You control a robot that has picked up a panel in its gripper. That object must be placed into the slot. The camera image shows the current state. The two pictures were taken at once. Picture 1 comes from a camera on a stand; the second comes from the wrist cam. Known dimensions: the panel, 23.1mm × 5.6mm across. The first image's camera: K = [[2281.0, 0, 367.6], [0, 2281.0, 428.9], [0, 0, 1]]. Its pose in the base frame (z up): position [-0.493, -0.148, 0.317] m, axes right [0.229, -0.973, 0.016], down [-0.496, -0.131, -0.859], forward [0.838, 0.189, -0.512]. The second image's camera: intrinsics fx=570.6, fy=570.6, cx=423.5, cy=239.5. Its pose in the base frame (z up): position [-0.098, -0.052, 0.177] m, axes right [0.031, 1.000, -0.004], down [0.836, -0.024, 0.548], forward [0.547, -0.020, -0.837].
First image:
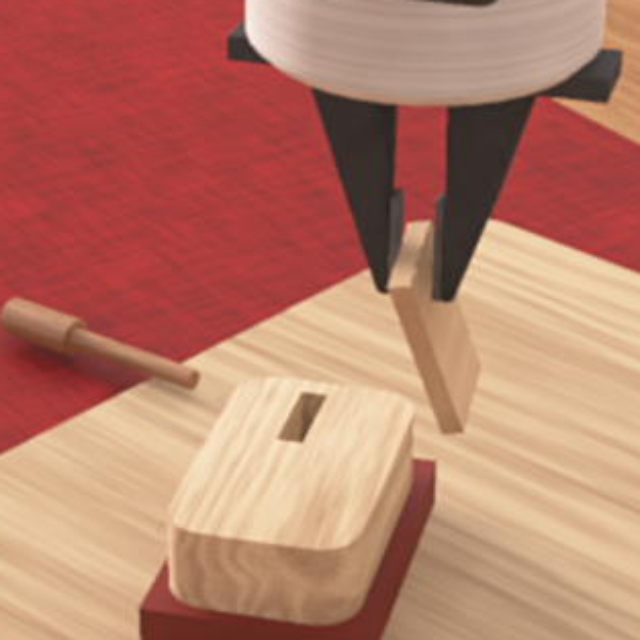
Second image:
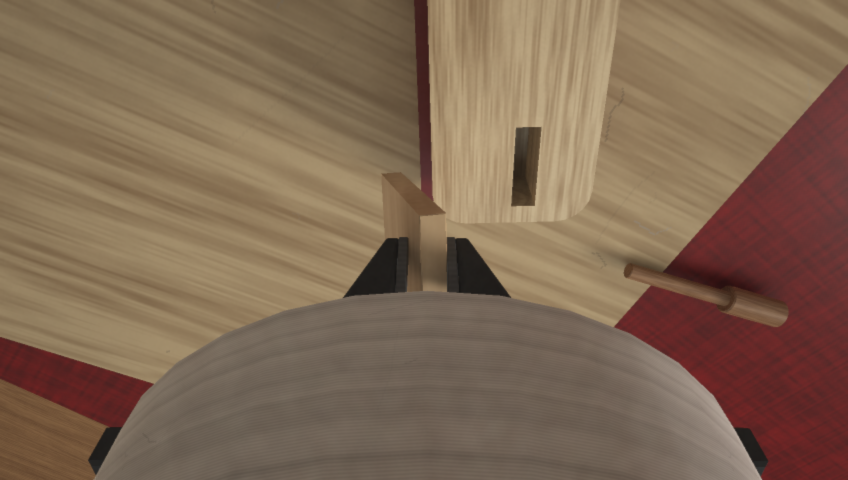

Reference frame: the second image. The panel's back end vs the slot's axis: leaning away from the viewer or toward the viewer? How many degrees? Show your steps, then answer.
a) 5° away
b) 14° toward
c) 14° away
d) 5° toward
If it were straight, the panel would be seen about 31° from end-on
It's seen about 17° from end-on
Its back end leans 31 - 17 = 14° toward the viewer, so its leading end points away from the viewer
Answer: b

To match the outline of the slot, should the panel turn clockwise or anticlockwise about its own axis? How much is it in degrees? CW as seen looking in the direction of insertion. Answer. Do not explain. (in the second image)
2° anticlockwise

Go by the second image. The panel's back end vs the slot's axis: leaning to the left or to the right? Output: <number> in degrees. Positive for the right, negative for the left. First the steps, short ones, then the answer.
Leading end at [393, 212]
30 mm back along its center line: [415, 243]
If it were straight, that would be at [386, 275]
The difference has a component of 32.9 px to the right
At about 4.16 px/mm, that's 32.9 / 4.16 = 7.9 mm
Its back end leans asin(7.9 / 30) = 15° that way, so its leading end points to the left
Answer: 15

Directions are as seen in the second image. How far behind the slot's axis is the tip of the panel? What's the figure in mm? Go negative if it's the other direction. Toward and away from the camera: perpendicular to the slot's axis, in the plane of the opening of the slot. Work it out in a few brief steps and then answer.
The second image: leading end at [393, 212], slot at [525, 168]
The first image: leading end at [461, 401], slot at [302, 416]
Let g be the gap along the axis, d the offset away from the second image's camera, and s the offset to the right in the second image
s ≈ -38.4 mm
In the second image it looks -0.2 mm out along the axis: 0.46 g + 0.86 d + 0.22 s = -0.2
In the first image it looks 3.9 mm out along the axis: 0.86 g + 0.5 d + 0.08 s = 3.9
Solving: g = 3.7 mm, d = 7.6 mm
Answer: 7.6
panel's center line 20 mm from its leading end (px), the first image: [440, 341]
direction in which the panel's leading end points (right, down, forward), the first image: [0.28, 0.70, 0.66]
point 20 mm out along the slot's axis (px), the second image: [537, 203]
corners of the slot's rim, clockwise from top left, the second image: [515, 127], [541, 126], [534, 205], [511, 206]
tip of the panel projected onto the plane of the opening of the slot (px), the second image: [393, 206]
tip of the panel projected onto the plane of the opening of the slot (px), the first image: [461, 414]
